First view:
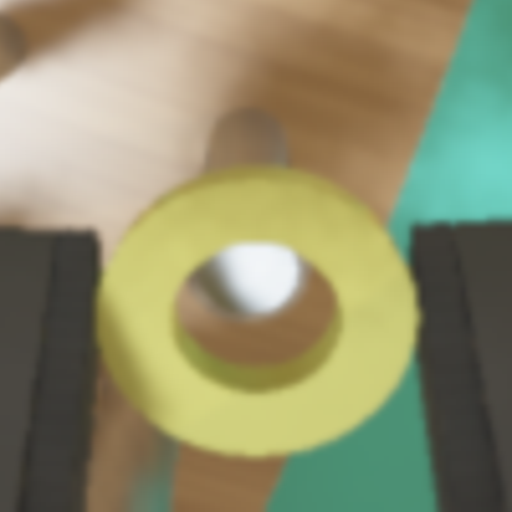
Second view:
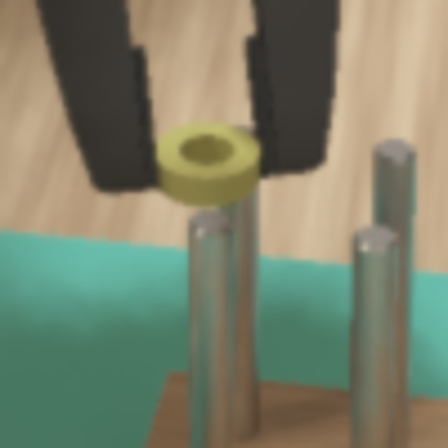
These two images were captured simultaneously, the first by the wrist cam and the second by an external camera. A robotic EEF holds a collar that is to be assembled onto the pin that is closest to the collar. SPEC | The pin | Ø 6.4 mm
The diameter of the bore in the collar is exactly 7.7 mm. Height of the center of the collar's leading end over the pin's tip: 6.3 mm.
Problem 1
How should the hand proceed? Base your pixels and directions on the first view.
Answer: It's lined up and straight, so guide it straight on.
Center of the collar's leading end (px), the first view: [256, 297]
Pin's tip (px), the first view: [246, 271]
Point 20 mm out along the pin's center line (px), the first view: [246, 370]
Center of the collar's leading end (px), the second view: [206, 180]
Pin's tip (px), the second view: [210, 219]
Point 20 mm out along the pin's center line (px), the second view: [209, 92]
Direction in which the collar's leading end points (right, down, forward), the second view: [0.00, 0.92, 0.39]
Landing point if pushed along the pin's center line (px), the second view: [207, 219]
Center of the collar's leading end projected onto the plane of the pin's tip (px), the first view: [255, 271]
